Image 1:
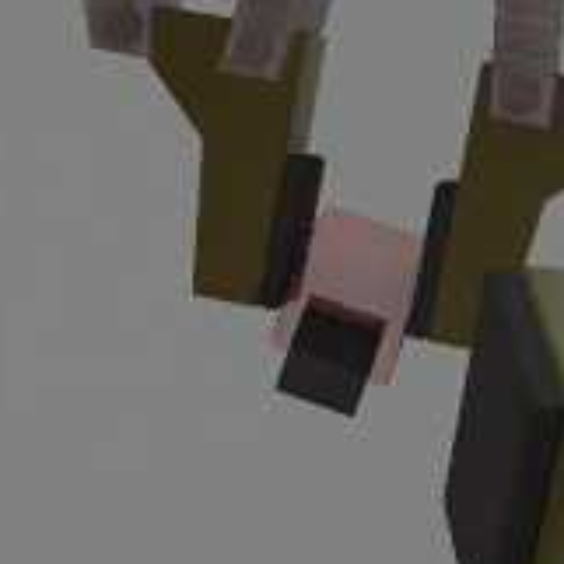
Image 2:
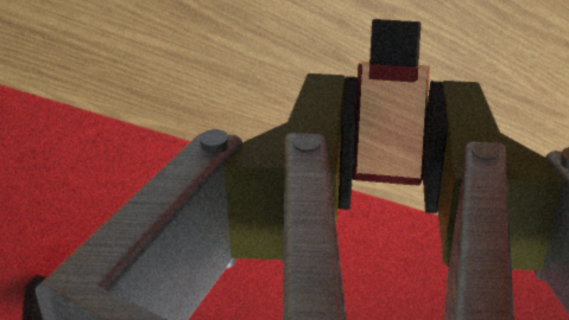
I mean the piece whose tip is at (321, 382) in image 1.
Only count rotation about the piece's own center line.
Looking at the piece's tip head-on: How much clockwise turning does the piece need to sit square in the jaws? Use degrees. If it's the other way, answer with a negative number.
-10
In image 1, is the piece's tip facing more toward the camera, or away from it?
toward
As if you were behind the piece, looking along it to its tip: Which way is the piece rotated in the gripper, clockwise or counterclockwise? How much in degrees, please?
counterclockwise, 10 deg
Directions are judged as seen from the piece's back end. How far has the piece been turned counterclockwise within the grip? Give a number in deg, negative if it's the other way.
10
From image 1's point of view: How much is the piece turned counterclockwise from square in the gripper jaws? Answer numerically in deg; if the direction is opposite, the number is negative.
-10
